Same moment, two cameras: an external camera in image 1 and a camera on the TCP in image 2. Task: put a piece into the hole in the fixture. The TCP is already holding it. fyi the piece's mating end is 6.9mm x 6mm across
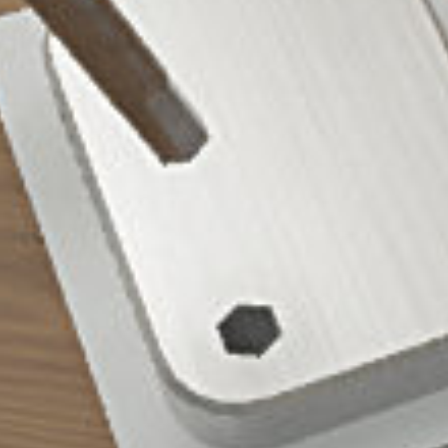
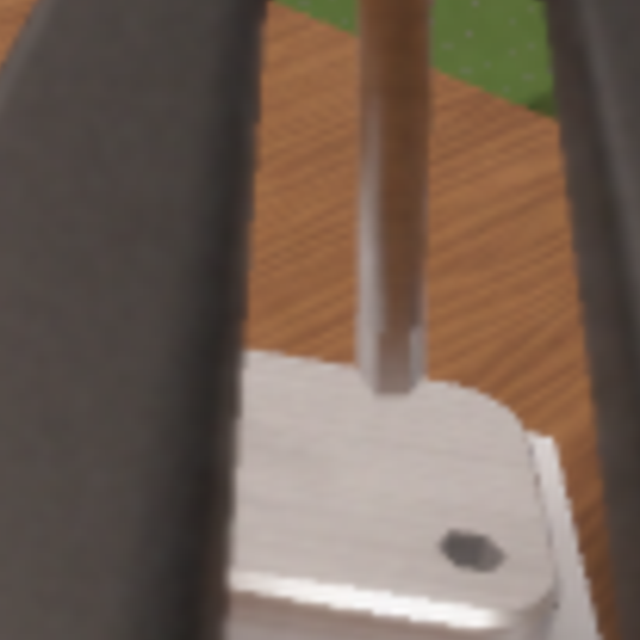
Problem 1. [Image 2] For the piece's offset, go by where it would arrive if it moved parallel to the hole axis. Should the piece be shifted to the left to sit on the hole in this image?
No
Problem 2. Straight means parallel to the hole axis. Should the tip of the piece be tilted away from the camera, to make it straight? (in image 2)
No
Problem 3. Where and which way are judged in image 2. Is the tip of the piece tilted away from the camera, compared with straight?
Yes
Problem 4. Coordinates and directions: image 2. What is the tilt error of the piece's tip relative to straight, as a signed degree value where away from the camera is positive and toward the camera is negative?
+20°
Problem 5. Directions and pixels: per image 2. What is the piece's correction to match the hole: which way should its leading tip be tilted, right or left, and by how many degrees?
Left, 8 degrees
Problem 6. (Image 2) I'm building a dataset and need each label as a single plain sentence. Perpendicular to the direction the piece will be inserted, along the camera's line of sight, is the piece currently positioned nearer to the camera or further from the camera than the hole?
It is positioned nearer to the camera.
